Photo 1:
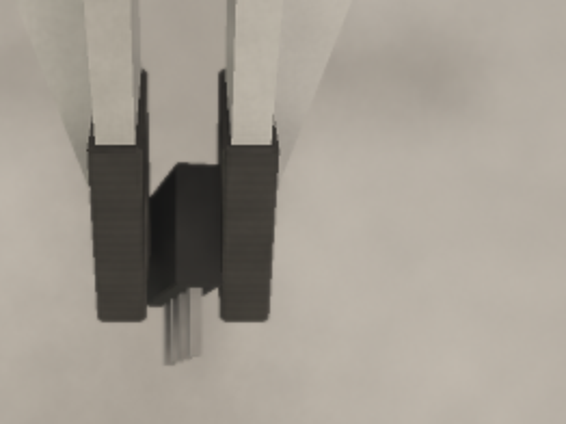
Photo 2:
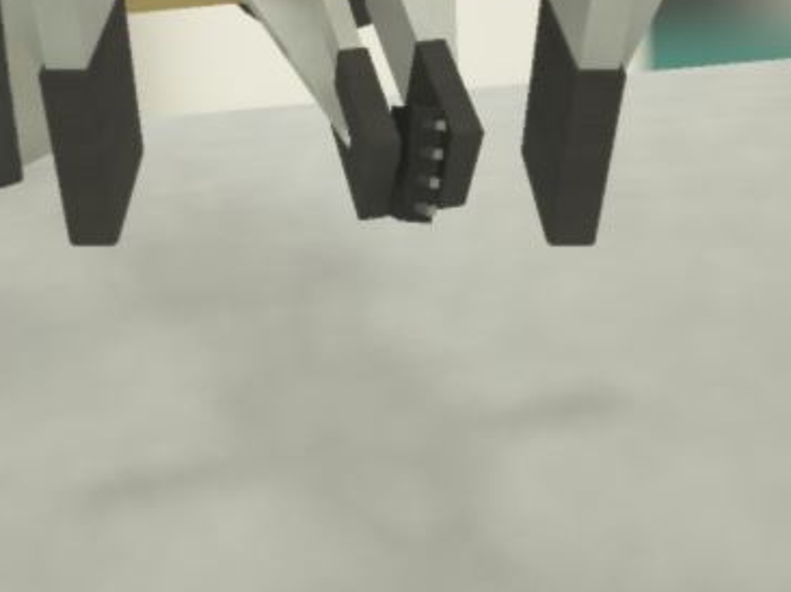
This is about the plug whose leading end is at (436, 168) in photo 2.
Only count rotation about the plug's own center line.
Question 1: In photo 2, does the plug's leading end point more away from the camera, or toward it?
toward

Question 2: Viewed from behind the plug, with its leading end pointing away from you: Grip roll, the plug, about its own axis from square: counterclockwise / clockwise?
counterclockwise

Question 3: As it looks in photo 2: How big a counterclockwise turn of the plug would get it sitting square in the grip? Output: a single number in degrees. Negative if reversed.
13

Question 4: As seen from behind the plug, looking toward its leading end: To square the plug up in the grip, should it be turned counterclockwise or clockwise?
clockwise
